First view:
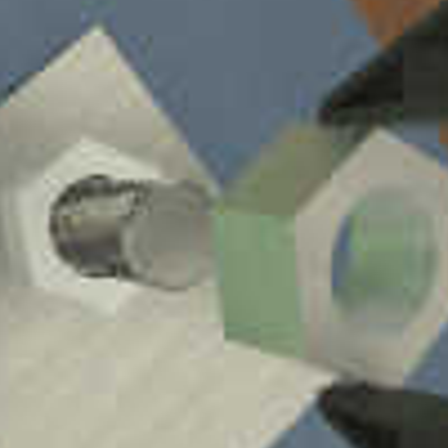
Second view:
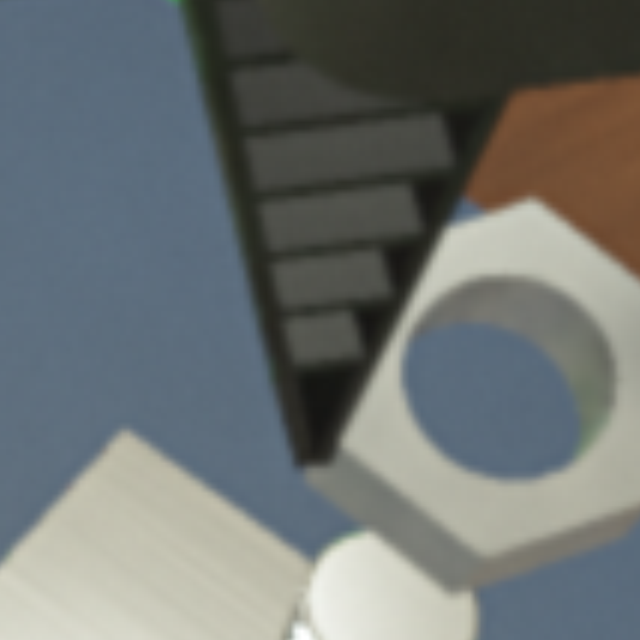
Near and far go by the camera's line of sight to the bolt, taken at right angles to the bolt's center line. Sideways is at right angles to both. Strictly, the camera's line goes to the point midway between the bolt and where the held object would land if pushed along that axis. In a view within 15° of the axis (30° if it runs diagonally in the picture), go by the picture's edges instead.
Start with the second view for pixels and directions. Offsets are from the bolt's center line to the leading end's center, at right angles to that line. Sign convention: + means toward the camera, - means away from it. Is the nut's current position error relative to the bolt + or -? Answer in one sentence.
The error is +.
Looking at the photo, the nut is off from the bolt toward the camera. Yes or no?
Yes
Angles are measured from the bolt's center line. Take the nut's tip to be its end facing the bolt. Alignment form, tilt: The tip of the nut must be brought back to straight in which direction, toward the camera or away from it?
The tip must be brought back 14° toward the camera.
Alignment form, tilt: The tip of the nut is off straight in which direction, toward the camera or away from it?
The tip is off straight by 14° away from the camera.
